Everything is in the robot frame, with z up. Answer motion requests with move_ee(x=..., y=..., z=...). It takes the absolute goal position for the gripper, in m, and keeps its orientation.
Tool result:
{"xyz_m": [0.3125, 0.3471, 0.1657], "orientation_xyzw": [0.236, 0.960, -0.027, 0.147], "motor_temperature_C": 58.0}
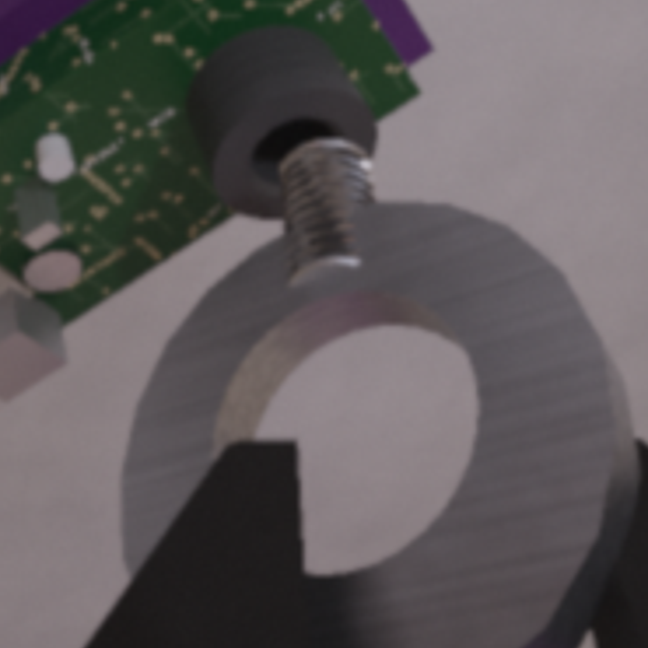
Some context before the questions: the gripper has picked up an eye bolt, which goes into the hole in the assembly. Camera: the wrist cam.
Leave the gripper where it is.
move_ee(x=0.3125, y=0.3471, z=0.1657)
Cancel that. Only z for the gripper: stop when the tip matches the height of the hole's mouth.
move_ee(x=0.3125, y=0.3471, z=0.1594)
